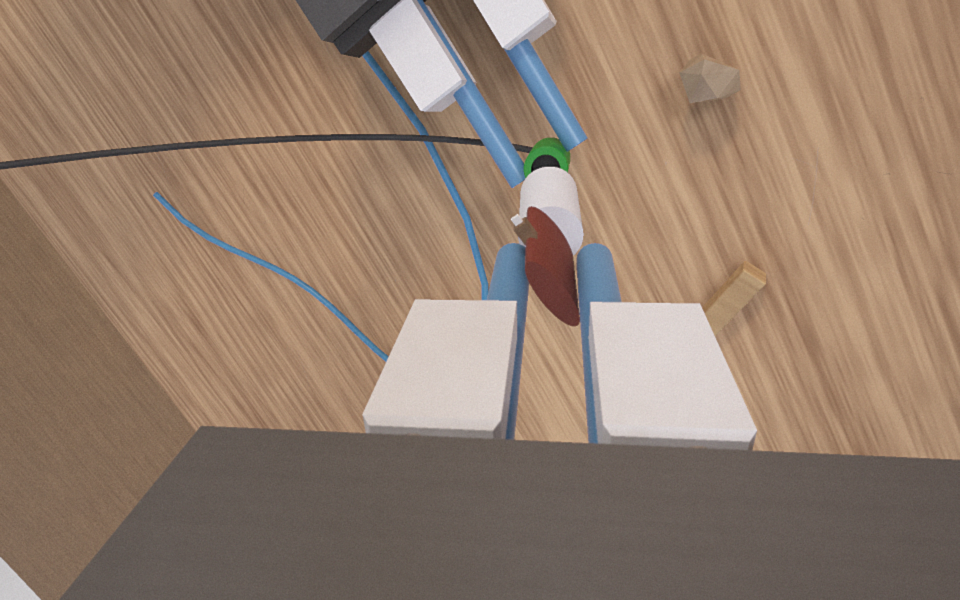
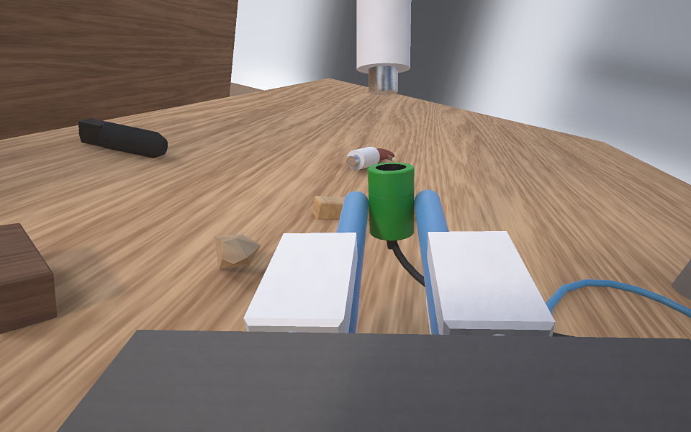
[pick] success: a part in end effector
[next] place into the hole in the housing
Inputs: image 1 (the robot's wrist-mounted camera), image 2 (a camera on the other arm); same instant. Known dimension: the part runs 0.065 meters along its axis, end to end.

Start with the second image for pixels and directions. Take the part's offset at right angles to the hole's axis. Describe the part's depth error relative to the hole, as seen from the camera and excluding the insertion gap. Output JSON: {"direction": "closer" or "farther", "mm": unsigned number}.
{"direction": "farther", "mm": 1.6}

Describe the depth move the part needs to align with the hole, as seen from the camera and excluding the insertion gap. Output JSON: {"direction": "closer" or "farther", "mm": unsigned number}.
{"direction": "closer", "mm": 1.6}

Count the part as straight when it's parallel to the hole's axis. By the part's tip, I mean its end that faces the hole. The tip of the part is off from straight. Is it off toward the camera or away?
toward

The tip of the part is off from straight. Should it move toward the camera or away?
away

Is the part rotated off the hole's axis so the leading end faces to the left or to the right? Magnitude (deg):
left, 2 degrees

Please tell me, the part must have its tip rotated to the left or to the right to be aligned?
To the right.
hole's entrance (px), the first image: (545,169)
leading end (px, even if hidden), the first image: (548,184)
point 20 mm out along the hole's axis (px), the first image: (541,180)
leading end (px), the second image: (383,92)
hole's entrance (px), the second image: (390,167)
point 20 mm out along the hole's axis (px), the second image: (389,106)
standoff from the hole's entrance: 24.4 mm
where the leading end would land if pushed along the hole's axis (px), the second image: (384,166)
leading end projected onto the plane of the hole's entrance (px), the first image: (553,169)

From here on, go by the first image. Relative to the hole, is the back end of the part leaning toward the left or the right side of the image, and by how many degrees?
Toward the right side, 5 degrees

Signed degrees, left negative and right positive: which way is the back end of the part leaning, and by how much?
+5°
